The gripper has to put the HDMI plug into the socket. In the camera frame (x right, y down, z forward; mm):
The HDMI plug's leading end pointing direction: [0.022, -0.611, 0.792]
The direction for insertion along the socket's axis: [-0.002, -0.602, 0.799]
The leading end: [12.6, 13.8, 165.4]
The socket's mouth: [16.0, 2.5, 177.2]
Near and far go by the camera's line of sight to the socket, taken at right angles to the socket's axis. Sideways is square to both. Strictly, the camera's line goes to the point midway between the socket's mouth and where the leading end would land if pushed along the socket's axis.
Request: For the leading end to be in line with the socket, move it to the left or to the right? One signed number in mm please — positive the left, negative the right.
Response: -3.6

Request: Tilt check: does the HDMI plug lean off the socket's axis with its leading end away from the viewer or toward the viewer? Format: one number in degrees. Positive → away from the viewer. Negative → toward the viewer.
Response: 0

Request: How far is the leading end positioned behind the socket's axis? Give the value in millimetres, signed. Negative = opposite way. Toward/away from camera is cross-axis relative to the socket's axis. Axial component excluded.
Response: 1.5

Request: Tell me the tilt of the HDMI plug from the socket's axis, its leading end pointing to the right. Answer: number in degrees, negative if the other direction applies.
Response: 1
